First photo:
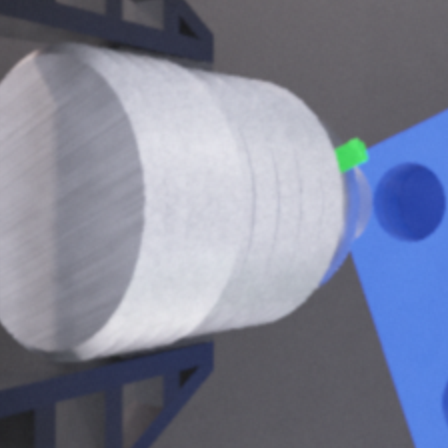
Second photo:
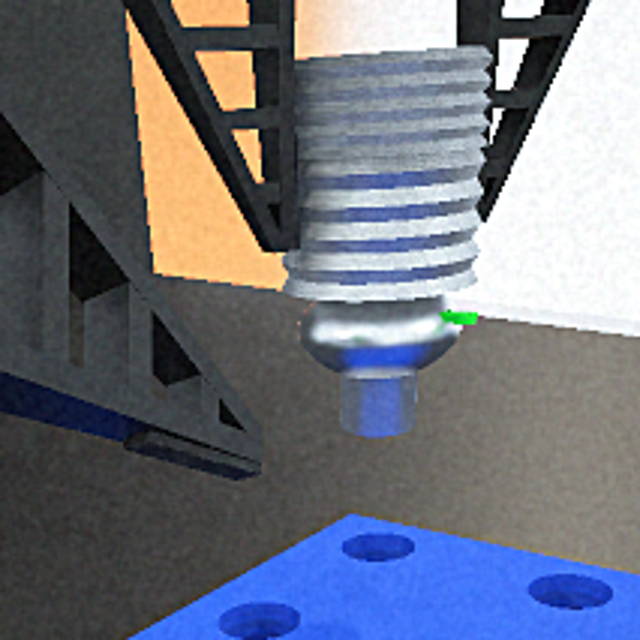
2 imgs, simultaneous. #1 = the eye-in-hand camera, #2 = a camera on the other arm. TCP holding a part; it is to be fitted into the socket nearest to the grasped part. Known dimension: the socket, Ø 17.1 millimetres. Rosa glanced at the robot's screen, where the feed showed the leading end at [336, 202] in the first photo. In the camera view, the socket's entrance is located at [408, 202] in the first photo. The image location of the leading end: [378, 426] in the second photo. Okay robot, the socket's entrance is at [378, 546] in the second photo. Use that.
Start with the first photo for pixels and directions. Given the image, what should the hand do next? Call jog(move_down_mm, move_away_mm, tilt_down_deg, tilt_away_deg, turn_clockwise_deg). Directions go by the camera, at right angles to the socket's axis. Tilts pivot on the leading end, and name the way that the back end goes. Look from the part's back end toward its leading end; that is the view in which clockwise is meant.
jog(0.0, 0.0, 0, 0, 0)
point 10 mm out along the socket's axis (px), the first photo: [384, 202]
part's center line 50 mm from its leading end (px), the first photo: [139, 202]
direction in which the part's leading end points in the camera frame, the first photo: [0.66, 0.00, 0.75]
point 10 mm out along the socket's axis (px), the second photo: [378, 505]
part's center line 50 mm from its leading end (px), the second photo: [379, 159]
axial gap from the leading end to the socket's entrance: 27.7 mm
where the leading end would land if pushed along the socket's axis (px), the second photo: [378, 546]
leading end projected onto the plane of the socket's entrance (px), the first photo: [408, 202]
